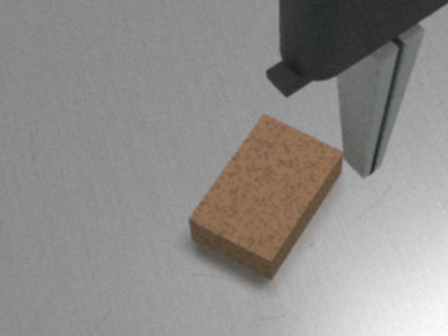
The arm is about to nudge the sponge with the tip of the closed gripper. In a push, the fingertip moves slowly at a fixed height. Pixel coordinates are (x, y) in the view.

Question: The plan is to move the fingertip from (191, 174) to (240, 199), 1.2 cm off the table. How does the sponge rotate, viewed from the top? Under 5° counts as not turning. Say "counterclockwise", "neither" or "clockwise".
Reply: counterclockwise

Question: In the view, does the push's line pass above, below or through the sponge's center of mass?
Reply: Below it

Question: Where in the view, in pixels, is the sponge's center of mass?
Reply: (267, 195)

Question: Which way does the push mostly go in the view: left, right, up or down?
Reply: right
